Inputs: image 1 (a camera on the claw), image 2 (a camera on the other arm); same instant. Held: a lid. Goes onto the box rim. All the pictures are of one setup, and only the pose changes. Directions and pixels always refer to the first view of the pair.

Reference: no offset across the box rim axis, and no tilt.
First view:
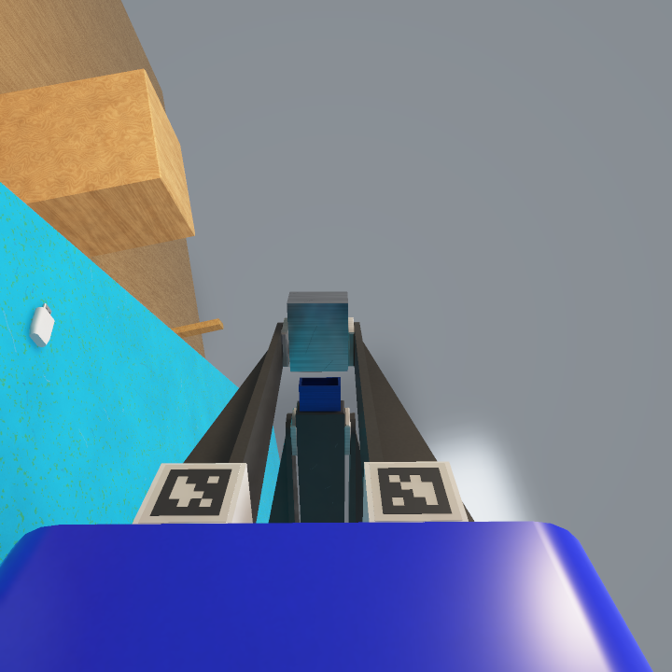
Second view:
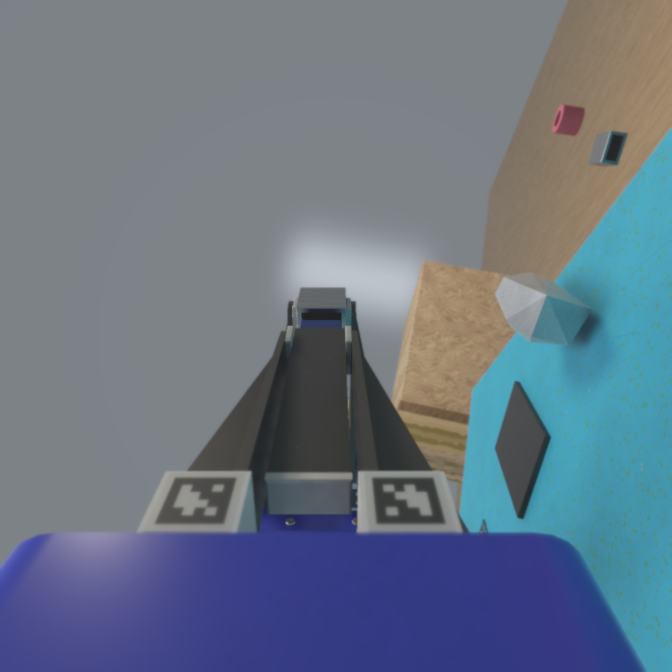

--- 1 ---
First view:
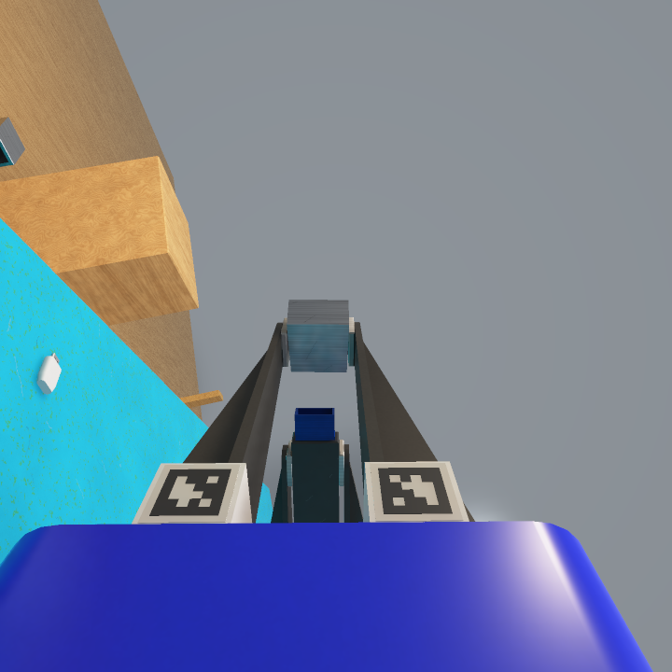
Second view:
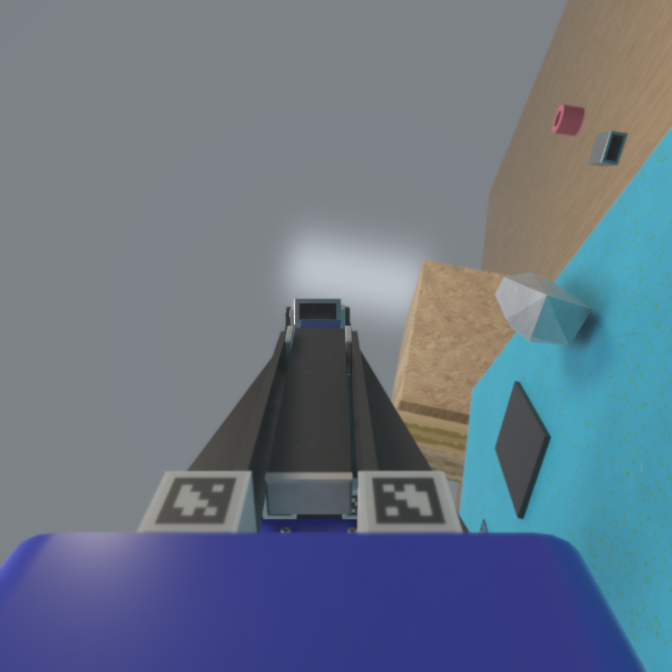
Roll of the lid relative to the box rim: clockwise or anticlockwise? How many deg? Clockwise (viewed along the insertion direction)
0.0 degrees
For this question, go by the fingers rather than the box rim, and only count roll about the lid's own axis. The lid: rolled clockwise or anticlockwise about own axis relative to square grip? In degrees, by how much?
0.3 degrees clockwise
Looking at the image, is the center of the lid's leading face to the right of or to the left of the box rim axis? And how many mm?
2.1 mm right
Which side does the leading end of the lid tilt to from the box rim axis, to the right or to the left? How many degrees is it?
0.3 degrees right
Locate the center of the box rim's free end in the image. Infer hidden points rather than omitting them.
x=314, y=411
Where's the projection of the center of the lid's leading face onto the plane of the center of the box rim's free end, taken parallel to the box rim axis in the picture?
x=320, y=412

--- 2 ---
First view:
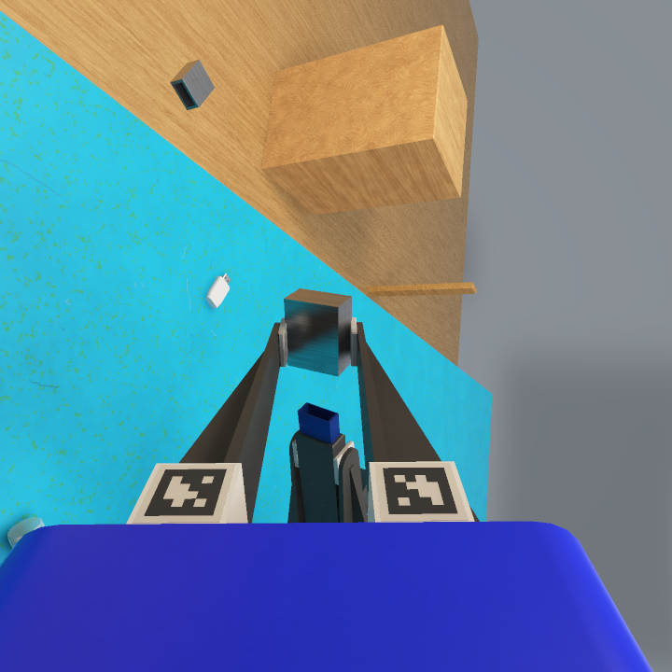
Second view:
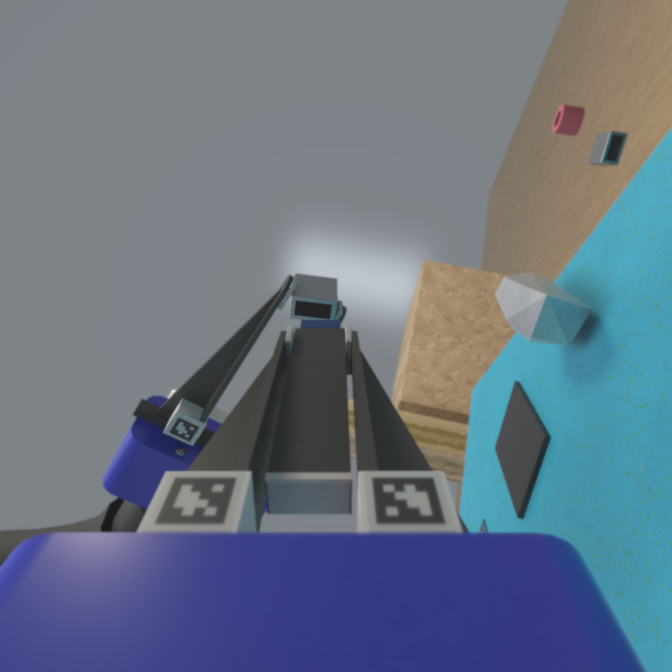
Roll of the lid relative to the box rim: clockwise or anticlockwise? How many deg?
7.8 degrees anticlockwise
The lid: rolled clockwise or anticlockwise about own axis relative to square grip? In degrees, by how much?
25.0 degrees clockwise
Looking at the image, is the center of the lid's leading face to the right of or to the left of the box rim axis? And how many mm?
2.4 mm right
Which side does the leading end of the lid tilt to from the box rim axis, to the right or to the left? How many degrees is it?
3.2 degrees left
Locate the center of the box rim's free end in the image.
x=317, y=412
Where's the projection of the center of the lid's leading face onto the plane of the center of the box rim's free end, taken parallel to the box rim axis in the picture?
x=324, y=417

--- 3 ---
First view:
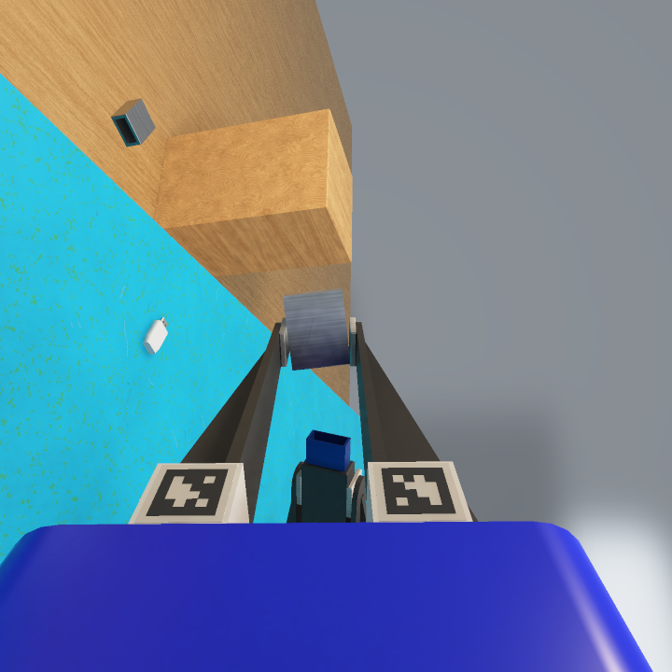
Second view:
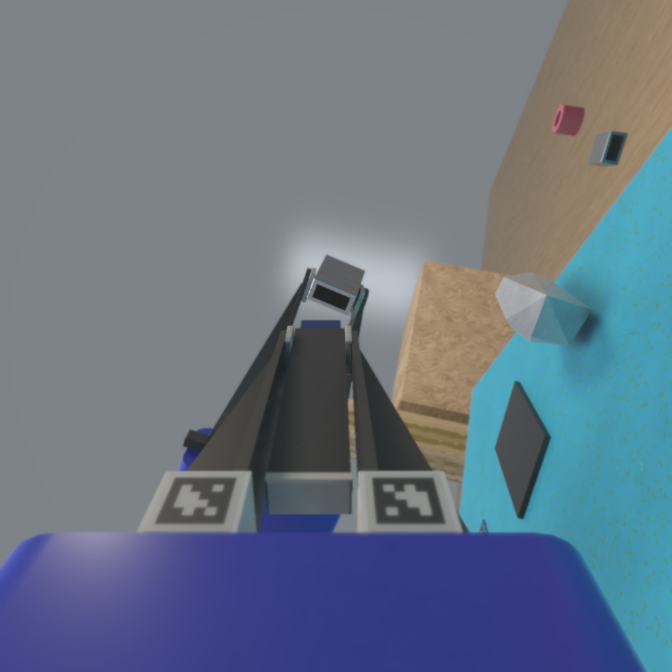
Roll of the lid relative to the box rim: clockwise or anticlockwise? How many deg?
20.8 degrees anticlockwise
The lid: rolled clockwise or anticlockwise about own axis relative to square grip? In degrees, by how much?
0.5 degrees anticlockwise
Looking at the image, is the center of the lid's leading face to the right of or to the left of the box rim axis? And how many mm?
2.8 mm left
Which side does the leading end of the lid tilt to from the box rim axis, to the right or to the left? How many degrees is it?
7.2 degrees right
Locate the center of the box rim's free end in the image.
x=328, y=438
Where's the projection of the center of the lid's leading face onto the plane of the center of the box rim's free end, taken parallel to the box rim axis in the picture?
x=321, y=432

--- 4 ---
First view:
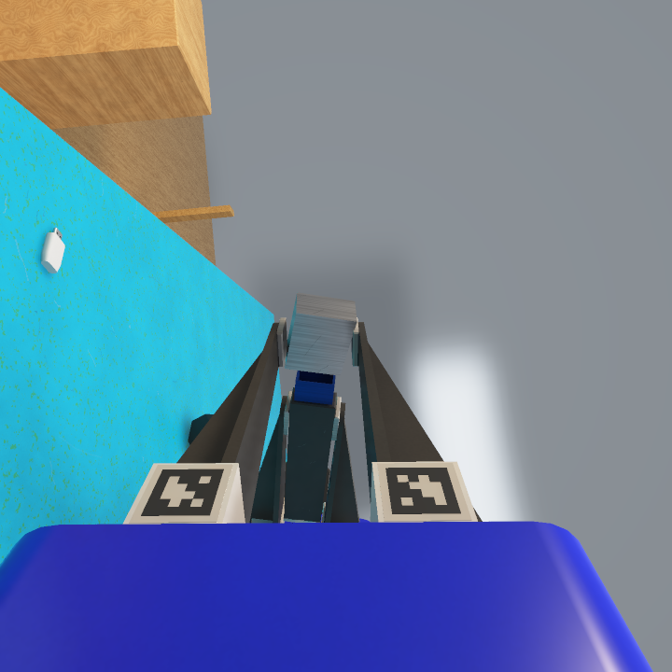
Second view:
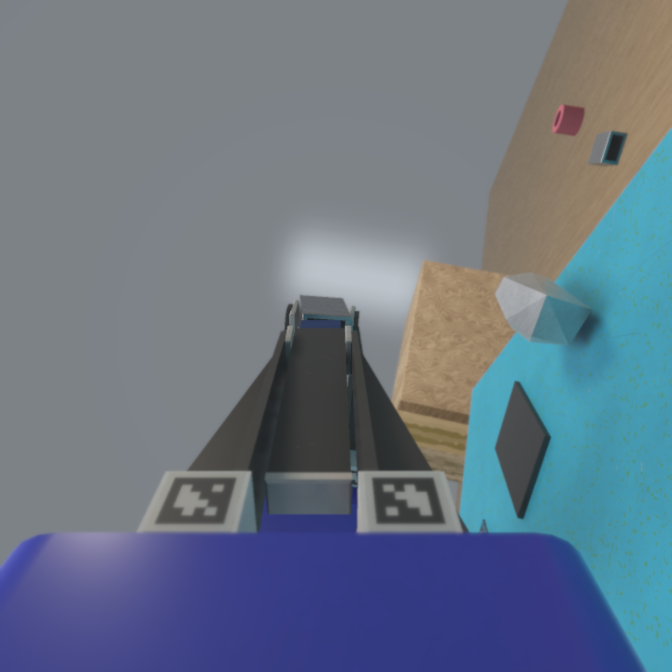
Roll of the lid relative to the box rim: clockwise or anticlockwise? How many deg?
6.5 degrees anticlockwise
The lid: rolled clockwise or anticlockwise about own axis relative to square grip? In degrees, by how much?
1.8 degrees anticlockwise
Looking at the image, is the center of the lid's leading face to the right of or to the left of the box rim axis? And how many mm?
1.9 mm left
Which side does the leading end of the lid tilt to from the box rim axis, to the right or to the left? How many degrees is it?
6.8 degrees left
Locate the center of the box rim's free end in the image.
x=315, y=377
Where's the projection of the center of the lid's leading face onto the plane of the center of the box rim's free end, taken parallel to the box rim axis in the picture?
x=310, y=385

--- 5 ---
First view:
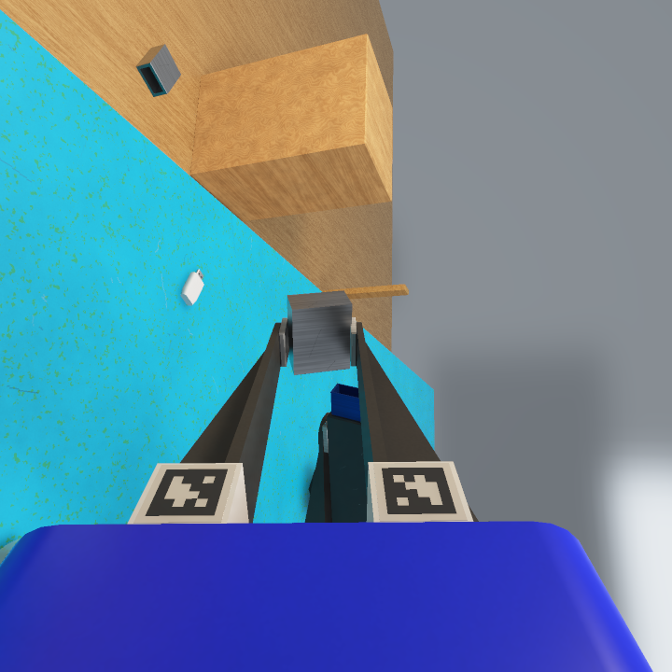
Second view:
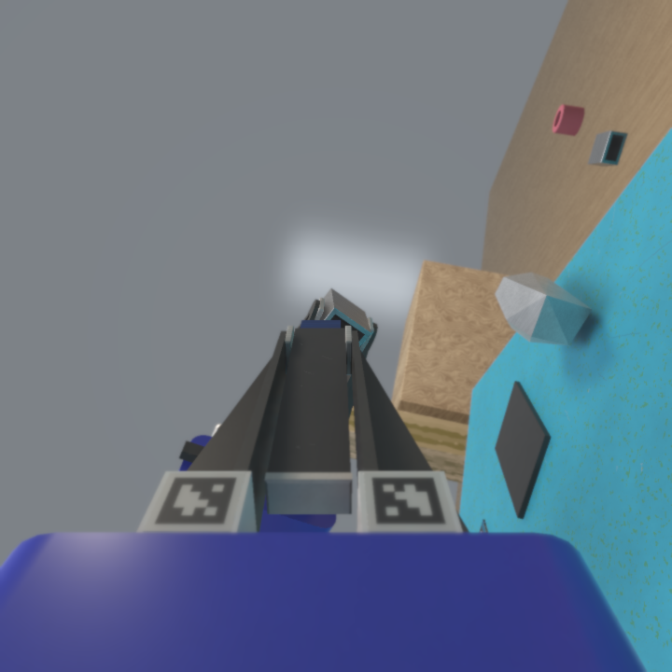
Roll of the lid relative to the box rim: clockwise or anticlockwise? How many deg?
37.3 degrees anticlockwise
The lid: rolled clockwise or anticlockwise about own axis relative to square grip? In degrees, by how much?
13.3 degrees anticlockwise
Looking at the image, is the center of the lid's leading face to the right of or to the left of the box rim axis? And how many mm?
12.7 mm left
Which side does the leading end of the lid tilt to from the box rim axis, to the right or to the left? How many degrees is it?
3.0 degrees left
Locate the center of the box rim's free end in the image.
x=352, y=391
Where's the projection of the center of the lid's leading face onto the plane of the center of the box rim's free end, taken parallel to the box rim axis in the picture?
x=320, y=397
